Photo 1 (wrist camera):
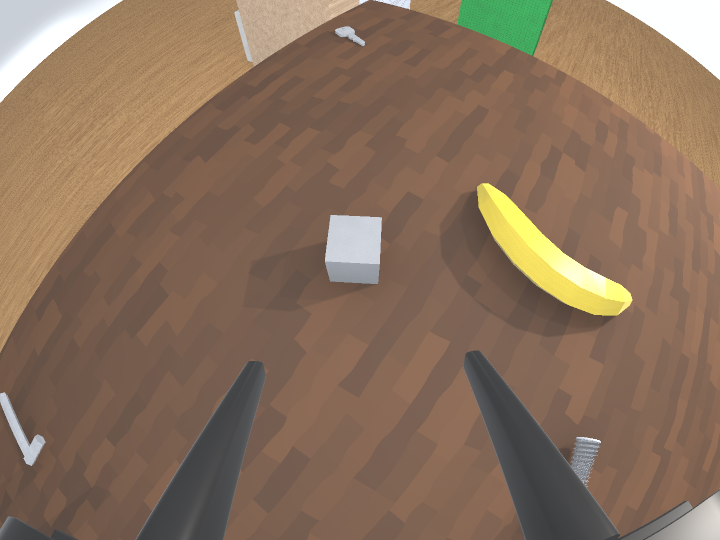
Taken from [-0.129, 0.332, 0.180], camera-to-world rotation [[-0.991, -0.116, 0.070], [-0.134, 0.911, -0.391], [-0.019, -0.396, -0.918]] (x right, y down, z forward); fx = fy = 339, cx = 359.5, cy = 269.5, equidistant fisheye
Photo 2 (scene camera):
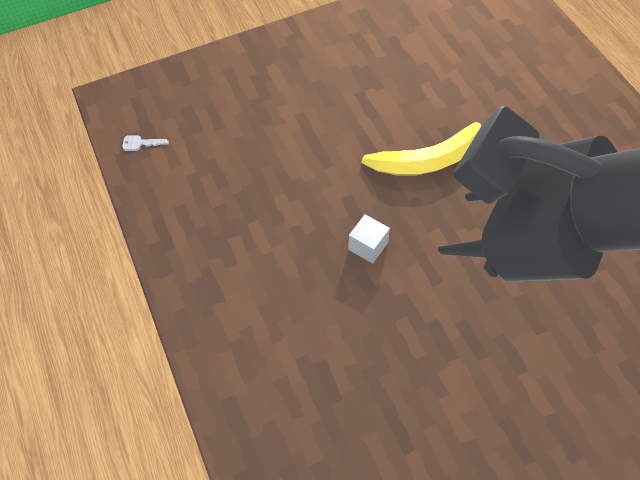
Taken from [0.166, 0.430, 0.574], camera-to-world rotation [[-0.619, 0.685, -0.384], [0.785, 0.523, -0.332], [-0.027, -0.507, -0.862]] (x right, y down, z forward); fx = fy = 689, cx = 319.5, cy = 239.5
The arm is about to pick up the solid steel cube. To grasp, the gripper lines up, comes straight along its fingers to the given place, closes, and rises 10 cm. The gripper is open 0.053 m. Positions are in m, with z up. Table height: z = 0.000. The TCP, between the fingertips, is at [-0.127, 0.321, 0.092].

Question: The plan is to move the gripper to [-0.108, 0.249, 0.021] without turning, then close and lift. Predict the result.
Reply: It's held firmly, and lifts cleanly.

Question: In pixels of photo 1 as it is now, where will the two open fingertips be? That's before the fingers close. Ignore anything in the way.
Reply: [298, 245] and [396, 241]

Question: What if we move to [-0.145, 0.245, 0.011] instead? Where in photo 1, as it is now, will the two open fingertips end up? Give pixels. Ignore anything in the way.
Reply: [368, 253] and [460, 250]

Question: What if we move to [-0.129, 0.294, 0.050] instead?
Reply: [312, 315] and [443, 309]

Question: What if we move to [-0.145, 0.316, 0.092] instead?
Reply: [333, 361] and [524, 346]

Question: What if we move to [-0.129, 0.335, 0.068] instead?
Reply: [285, 420] and [447, 413]
